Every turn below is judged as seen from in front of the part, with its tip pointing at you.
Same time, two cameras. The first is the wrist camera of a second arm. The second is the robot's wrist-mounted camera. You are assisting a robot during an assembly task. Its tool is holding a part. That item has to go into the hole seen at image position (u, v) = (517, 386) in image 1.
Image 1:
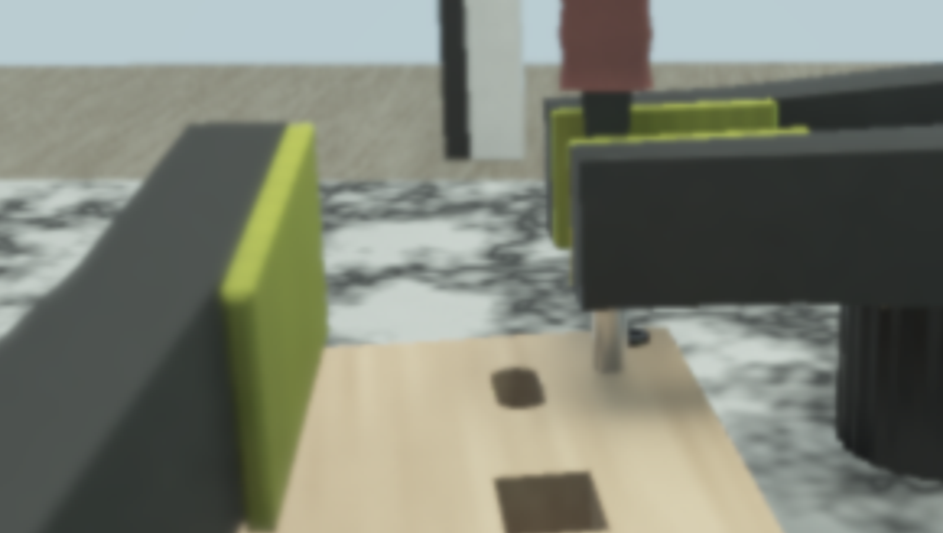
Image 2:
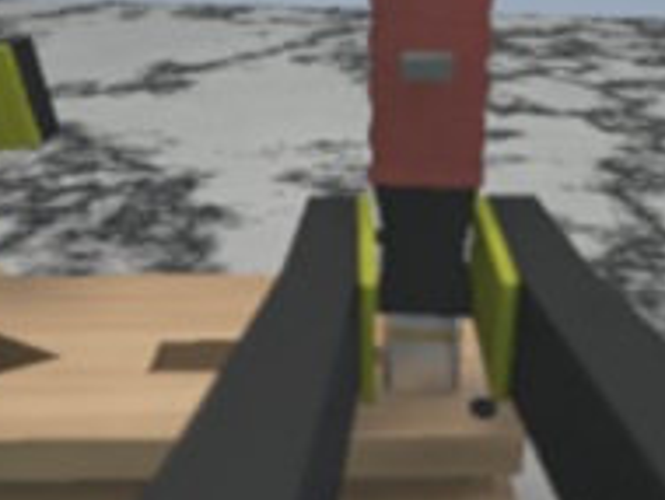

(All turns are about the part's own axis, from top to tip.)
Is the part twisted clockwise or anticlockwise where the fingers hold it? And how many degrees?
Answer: 7.9° anticlockwise
